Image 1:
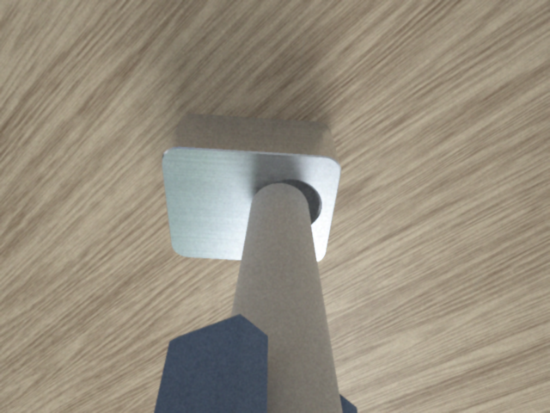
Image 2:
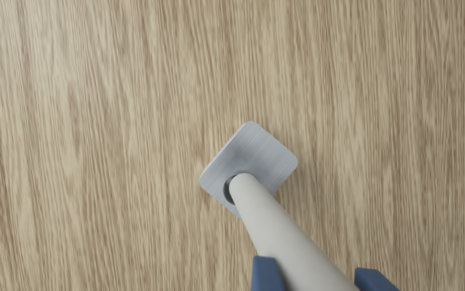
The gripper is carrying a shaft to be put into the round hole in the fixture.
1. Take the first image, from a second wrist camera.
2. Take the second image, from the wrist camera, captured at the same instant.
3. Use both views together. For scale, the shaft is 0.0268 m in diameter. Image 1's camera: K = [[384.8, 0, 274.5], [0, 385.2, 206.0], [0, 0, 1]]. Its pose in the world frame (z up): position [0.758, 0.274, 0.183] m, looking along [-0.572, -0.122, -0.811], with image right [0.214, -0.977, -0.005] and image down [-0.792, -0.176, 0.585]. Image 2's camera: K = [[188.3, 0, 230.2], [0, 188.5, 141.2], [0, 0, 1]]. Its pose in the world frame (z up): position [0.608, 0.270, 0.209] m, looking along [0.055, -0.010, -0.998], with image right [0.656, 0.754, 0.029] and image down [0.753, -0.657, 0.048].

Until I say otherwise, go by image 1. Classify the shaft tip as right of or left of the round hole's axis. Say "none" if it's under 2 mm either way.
left

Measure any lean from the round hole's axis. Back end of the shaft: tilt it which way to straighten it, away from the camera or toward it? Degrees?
Away from the camera, 12°

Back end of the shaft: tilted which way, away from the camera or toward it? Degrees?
Toward the camera, 12°

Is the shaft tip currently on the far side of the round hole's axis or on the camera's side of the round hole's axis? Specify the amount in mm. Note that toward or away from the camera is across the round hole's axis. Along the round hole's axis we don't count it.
camera's side, 0.8 mm

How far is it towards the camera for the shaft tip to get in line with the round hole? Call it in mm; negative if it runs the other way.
-0.8
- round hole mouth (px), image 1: [289, 206]
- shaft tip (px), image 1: [279, 210]
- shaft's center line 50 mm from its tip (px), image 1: [279, 270]
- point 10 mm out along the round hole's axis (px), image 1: [290, 220]
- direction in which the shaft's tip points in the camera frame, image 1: [0.01, -0.40, 0.92]
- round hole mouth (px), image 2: [239, 189]
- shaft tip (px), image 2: [243, 187]
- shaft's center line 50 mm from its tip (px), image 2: [264, 217]
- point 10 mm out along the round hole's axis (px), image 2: [240, 193]
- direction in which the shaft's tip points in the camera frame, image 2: [-0.20, -0.17, 0.96]
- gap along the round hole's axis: 3.9 mm
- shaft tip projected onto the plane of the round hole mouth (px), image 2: [243, 186]
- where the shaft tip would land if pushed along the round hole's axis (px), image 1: [279, 205]
